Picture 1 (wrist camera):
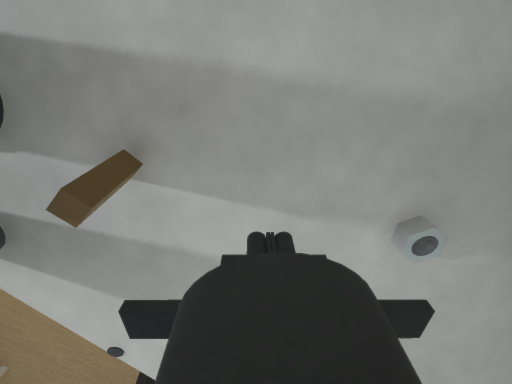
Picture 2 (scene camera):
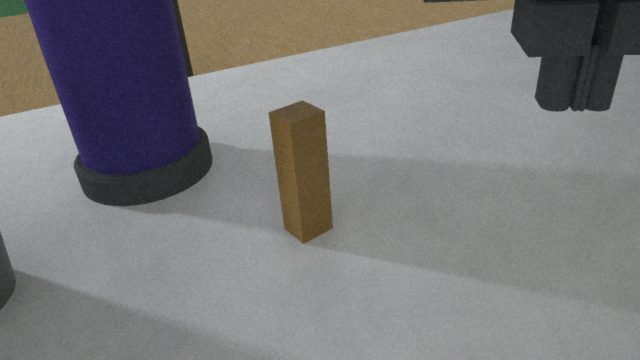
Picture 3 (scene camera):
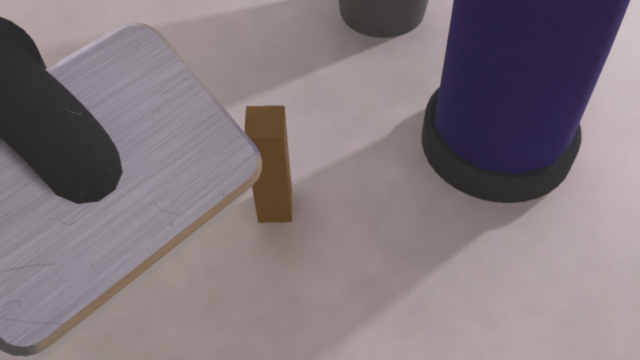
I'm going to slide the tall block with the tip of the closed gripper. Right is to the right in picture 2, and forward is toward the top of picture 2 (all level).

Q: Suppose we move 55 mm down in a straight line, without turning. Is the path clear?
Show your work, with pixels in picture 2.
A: Path of the gripper's tip: (571, 102) to (547, 211)
Height above the table: 83 mm to 28 mm
Nothing is in the way.
Answer: Yes
